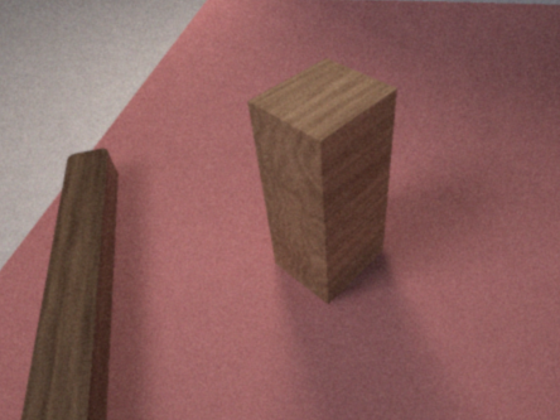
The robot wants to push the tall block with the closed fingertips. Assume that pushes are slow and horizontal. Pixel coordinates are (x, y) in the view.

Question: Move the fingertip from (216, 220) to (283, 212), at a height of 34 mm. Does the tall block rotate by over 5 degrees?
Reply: No.
